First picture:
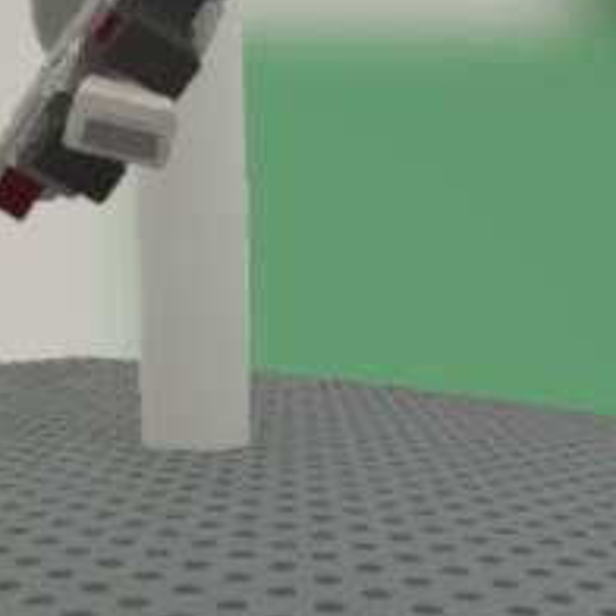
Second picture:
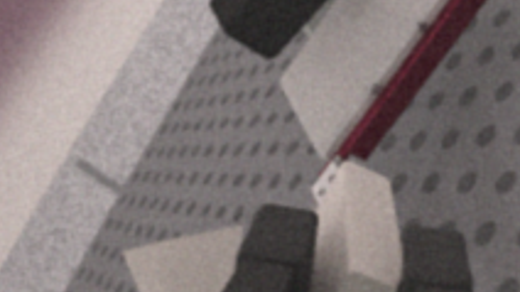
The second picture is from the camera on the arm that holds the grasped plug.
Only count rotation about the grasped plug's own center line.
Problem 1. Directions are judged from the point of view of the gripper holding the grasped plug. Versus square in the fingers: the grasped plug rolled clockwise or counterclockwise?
clockwise
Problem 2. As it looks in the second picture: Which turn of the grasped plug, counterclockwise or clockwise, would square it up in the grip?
counterclockwise
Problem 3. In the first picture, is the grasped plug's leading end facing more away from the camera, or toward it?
toward
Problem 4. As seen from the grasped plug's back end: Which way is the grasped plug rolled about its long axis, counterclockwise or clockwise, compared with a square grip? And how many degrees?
clockwise, 19.4°
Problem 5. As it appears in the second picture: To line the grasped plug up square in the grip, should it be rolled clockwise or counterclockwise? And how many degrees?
counterclockwise, 19.4°
